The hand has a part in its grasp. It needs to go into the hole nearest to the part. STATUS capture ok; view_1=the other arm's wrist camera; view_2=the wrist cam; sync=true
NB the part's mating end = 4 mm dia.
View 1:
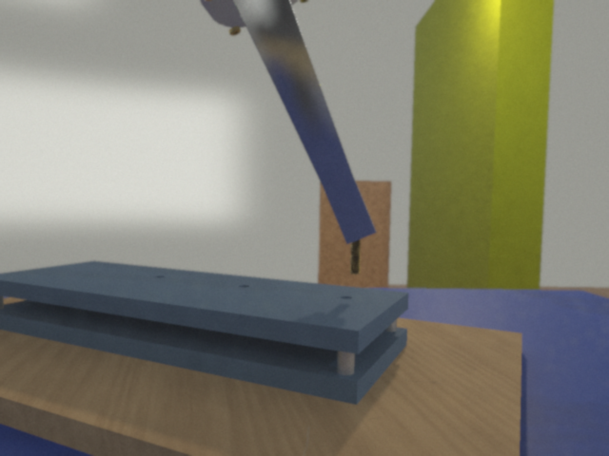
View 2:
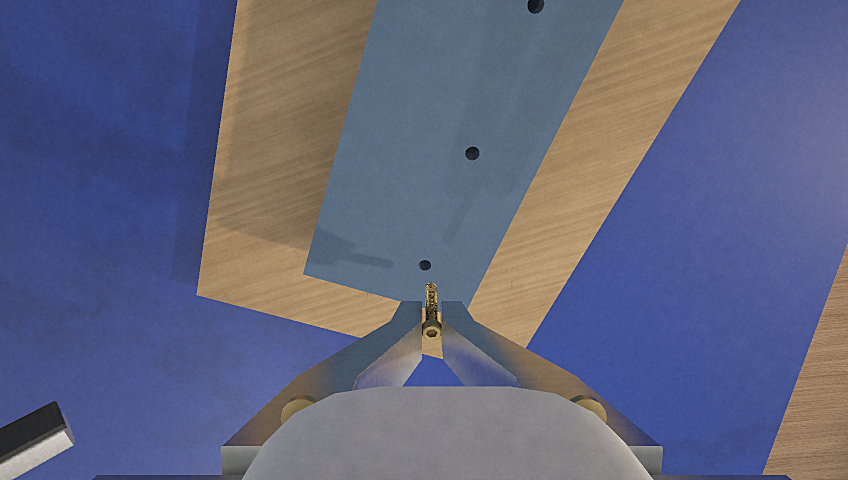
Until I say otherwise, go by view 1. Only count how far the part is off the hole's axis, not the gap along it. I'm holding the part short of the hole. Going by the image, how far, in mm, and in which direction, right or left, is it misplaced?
3.0 mm, right
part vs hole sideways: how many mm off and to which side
3.0 mm, right
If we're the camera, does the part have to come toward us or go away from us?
toward us
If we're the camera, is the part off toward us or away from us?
away from us
